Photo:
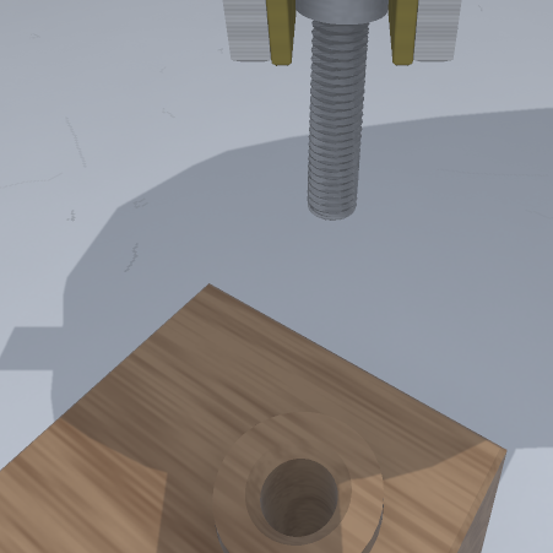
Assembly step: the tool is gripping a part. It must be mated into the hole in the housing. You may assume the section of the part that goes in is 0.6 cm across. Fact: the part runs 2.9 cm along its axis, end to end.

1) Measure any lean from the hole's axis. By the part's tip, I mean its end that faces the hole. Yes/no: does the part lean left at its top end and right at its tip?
no

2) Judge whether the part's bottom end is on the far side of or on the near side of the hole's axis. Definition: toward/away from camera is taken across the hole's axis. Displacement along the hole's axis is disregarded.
far side

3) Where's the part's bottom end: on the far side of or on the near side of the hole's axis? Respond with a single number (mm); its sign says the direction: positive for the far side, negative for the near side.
27.5

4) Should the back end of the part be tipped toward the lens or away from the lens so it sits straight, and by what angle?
Toward the lens, 3°

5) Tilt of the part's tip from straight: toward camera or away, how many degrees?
Toward, 3°

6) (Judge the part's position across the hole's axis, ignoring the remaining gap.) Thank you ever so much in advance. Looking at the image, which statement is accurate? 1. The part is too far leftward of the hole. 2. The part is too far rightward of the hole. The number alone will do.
2

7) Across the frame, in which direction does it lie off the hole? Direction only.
right
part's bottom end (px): (331, 206)
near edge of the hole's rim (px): (298, 529)
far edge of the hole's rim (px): (298, 451)
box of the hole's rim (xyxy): [259, 451, 337, 529]
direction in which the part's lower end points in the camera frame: [-0.05, 0.85, 0.53]
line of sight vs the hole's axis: 28°
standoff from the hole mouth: 11.7 mm
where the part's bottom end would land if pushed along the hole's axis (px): (332, 275)
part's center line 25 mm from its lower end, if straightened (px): (329, 11)
